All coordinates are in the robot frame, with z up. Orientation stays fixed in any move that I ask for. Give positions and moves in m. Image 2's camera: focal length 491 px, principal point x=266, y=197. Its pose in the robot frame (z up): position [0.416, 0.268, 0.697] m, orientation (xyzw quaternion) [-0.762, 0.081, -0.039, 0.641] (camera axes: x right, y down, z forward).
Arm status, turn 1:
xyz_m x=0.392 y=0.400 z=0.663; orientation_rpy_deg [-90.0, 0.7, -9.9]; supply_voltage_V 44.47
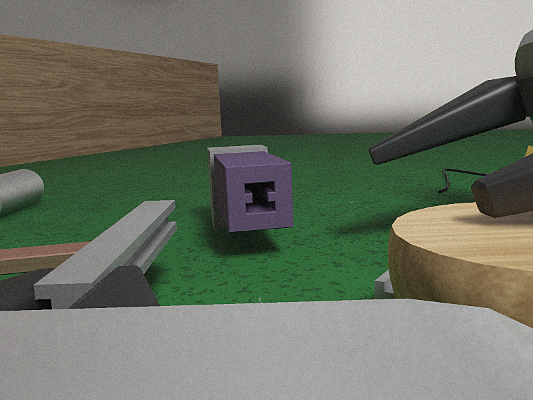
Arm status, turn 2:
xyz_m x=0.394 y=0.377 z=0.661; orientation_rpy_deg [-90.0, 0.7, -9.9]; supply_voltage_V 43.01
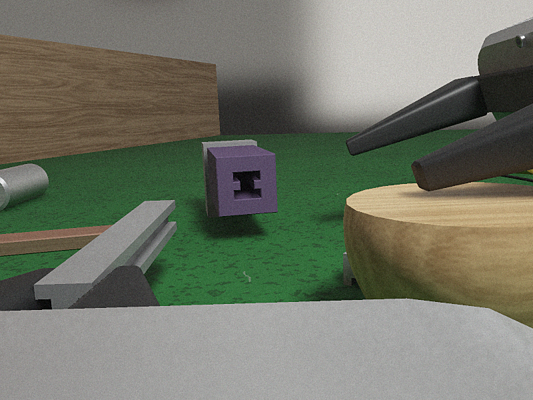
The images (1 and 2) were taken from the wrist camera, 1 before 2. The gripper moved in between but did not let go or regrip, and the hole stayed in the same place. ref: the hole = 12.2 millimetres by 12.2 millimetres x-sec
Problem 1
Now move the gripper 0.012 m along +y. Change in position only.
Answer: x=0.000 y=0.012 z=0.000
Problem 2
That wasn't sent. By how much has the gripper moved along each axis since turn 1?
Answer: x=0.002 y=-0.023 z=-0.002
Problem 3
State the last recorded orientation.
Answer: [-90.0, 0.7, -9.9]
